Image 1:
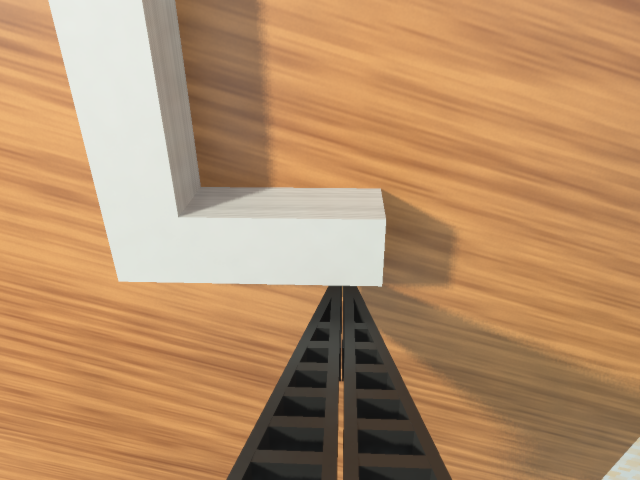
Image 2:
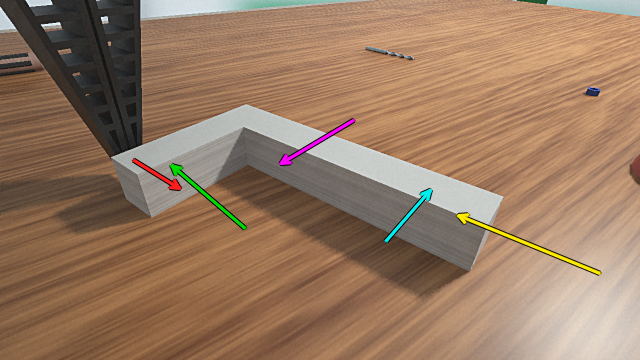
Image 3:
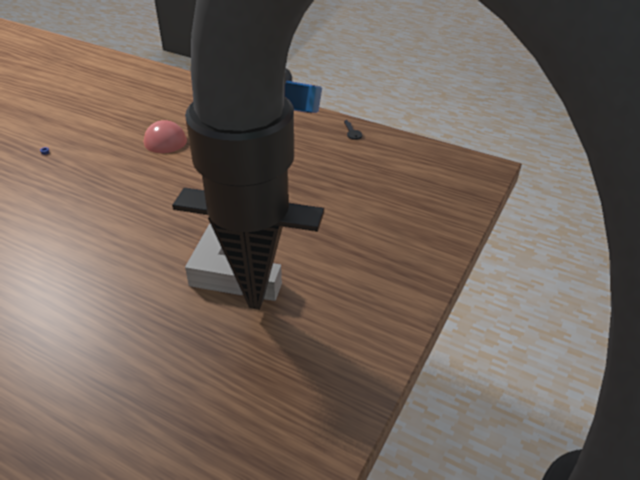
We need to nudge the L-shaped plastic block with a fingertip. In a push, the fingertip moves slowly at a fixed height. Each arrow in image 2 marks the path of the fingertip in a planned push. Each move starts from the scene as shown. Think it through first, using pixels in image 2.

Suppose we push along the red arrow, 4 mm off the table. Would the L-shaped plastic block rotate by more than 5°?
Center of mass: [291, 167]
Path: [134, 160] to [179, 188]
Looking along the push, its line passes 42 mm right of the center of mass.
Pushing on the right turns it counterclockwise.
Answer: Yes.

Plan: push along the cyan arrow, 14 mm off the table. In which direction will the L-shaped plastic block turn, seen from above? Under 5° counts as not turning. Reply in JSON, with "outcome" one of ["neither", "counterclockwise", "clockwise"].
Center of mass: [291, 167]
Path: [386, 240] to [430, 190]
Looking along the push, its line passes 66 mm right of the center of mass.
Pushing on the right turns it counterclockwise.
Answer: {"outcome": "counterclockwise"}
